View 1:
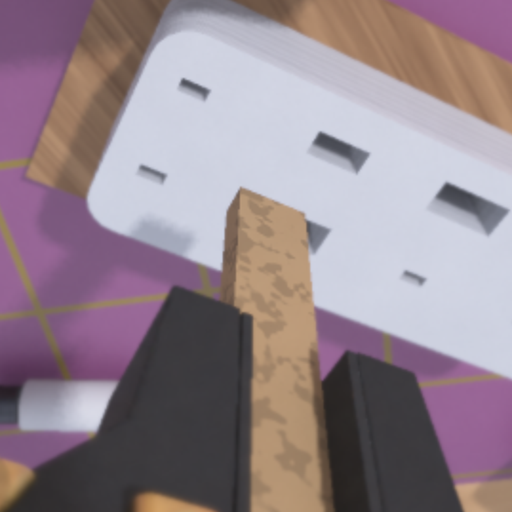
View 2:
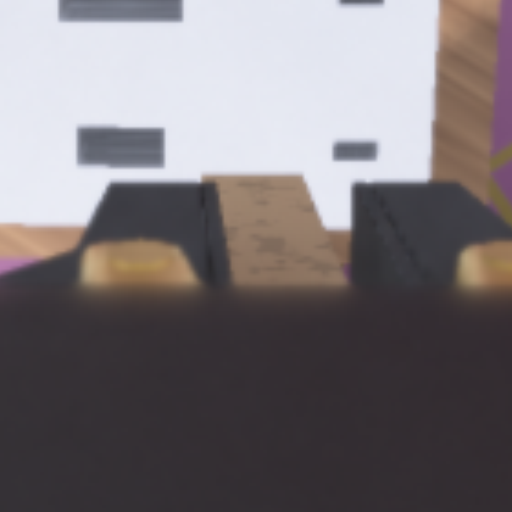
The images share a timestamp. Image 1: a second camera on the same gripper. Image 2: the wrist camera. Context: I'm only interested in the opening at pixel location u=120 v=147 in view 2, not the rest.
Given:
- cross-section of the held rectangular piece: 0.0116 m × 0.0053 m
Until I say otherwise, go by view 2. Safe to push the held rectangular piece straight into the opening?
No. Move the held rectangular piece 16 mm left and 2 mm down in the image. Then slide it straight in.
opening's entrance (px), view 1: (338, 153)
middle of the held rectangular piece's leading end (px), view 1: (265, 212)
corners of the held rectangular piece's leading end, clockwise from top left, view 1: (240, 186), (305, 213), (289, 236), (226, 211)
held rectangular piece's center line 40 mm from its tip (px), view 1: (267, 422)
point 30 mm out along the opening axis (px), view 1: (360, 246)
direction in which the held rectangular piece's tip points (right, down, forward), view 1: [0.00, -0.49, 0.87]
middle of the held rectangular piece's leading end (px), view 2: (251, 196)
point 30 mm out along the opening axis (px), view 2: (107, 215)
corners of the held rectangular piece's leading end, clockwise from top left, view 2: (201, 174), (302, 174), (301, 218), (201, 218)
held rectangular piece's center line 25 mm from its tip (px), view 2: (271, 274)
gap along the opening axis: 28 mm
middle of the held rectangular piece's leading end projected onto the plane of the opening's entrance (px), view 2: (240, 135)
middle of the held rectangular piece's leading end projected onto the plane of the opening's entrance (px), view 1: (262, 129)
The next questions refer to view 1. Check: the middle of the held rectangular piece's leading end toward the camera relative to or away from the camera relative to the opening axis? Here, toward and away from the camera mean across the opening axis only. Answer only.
toward
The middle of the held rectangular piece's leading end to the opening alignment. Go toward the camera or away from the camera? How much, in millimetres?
away, 8 mm
